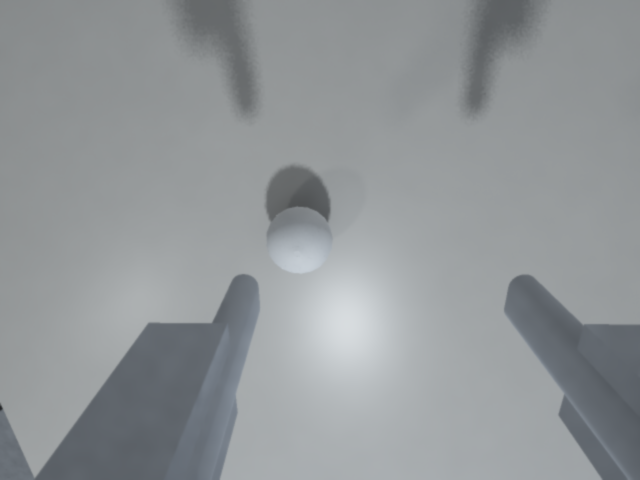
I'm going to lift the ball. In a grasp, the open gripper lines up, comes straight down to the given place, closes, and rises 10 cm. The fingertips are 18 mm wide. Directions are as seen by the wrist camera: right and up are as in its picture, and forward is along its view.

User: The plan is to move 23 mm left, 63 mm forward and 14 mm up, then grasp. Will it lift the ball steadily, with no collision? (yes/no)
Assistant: yes

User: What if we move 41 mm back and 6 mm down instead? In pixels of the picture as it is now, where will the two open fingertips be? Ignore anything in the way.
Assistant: (233, 346) and (586, 348)

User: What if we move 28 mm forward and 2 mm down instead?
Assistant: (269, 290) and (473, 290)
